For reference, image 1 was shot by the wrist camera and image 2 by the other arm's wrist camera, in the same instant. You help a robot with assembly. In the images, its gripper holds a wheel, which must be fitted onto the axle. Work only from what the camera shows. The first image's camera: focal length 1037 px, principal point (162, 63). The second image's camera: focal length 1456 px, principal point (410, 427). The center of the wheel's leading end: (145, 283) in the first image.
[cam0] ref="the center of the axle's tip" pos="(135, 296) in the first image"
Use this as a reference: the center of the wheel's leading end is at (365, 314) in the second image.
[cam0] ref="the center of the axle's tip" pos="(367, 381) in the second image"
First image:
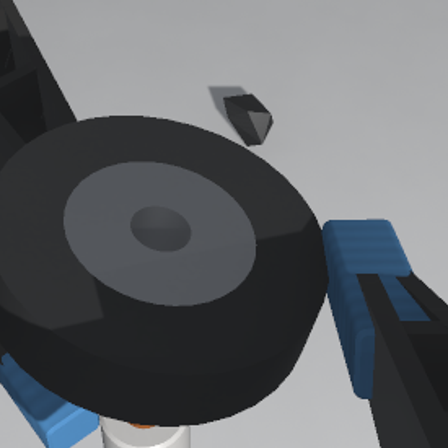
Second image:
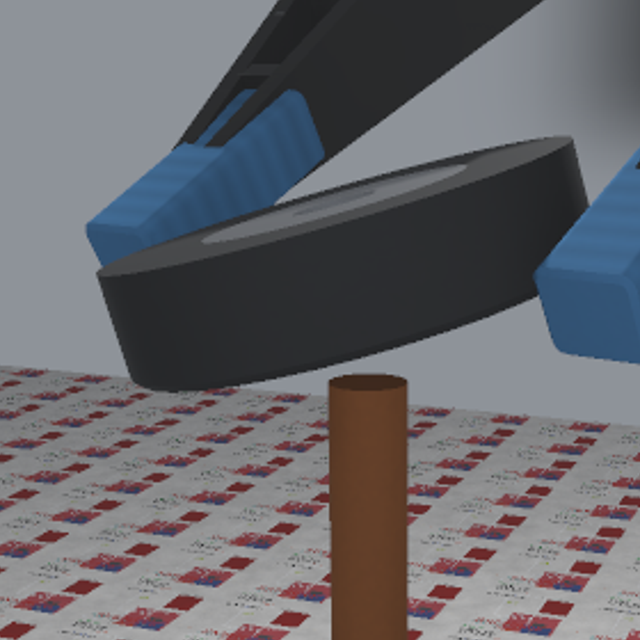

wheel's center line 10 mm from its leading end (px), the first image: (160, 229)
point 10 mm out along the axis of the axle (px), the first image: (132, 253)
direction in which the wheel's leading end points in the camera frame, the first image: [-0.20, 0.79, 0.58]
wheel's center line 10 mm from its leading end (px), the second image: (334, 205)
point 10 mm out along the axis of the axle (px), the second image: (367, 269)
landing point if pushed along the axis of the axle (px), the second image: (366, 376)
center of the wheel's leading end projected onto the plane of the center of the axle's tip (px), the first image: (146, 307)
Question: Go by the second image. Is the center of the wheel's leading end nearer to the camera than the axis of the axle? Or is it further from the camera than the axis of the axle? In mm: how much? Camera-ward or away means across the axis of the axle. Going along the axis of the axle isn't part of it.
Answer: 2 mm further
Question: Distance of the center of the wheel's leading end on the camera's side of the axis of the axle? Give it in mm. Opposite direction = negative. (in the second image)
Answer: -2
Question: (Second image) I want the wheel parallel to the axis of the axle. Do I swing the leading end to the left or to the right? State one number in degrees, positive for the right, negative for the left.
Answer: -15
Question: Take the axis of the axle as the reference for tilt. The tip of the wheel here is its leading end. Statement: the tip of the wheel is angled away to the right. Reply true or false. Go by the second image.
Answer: true
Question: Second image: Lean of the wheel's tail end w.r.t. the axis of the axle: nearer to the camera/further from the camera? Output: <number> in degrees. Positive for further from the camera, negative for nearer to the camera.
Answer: 1
